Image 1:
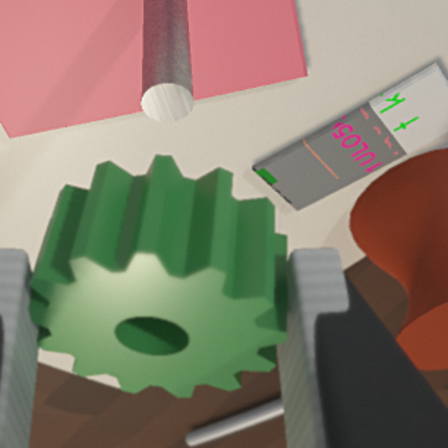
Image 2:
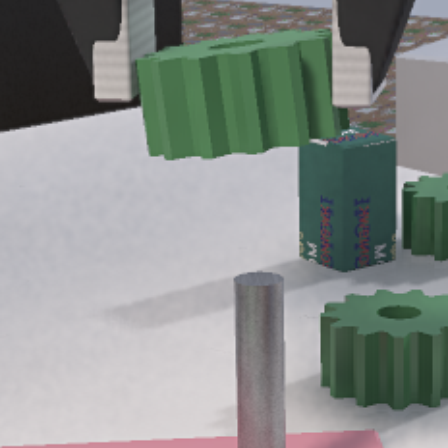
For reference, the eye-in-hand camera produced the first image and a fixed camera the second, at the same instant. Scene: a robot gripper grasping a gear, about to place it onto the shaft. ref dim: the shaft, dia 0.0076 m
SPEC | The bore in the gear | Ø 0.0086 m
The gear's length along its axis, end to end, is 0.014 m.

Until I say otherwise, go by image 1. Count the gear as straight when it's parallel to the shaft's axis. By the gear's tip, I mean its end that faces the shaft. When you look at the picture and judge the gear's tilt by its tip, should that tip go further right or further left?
The tip should go further left.
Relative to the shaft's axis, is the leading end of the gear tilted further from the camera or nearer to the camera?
further
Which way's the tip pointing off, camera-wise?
Away from the camera.
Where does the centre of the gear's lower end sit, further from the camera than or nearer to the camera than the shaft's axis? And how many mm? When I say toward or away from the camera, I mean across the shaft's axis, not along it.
further, 3 mm
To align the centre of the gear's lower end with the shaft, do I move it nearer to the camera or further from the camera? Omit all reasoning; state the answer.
nearer
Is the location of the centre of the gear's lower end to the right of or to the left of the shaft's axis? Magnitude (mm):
0 mm
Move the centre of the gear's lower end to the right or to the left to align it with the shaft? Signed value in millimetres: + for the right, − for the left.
0
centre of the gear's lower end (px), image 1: (167, 242)
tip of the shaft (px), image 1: (167, 103)
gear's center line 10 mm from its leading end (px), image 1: (156, 306)
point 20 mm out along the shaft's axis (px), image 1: (169, 210)
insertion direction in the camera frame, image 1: [0.01, -0.63, 0.77]
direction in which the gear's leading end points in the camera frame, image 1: [0.14, -0.58, 0.80]
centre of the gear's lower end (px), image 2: (249, 140)
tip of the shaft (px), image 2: (258, 278)
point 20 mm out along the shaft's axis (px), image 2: (256, 151)
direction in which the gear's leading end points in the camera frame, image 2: [0.13, 0.96, 0.25]
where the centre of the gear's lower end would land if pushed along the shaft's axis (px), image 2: (252, 284)
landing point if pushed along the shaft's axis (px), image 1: (165, 119)
